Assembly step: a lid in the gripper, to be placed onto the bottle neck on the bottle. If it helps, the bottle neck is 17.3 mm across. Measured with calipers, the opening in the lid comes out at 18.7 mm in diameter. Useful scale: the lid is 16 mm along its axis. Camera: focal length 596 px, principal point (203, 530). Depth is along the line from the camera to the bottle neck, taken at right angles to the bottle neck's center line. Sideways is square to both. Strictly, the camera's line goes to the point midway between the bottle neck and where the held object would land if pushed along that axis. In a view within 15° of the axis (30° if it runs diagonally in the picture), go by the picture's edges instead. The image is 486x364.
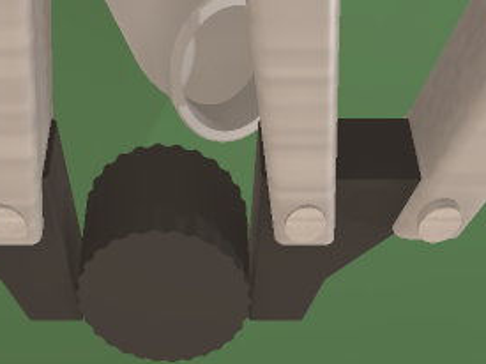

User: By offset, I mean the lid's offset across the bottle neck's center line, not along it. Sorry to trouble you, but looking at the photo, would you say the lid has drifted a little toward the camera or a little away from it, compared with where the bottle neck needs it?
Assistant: away
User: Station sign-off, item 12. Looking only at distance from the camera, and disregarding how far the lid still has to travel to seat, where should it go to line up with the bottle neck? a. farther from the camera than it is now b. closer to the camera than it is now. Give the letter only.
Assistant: b
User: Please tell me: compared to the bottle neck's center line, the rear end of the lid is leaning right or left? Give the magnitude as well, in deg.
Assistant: 18° left
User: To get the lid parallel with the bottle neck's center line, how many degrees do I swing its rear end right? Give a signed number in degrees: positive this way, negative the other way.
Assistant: 18
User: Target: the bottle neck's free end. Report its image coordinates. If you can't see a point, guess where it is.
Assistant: (232, 72)
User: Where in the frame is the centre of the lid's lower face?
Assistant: (167, 223)
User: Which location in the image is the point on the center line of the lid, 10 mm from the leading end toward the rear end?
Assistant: (165, 274)
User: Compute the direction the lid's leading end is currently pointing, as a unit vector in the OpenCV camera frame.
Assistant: [0.00, -0.91, 0.40]
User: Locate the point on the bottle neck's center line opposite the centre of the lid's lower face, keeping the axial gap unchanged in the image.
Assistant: (249, 97)
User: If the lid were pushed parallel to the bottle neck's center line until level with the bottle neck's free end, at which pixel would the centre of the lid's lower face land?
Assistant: (155, 196)
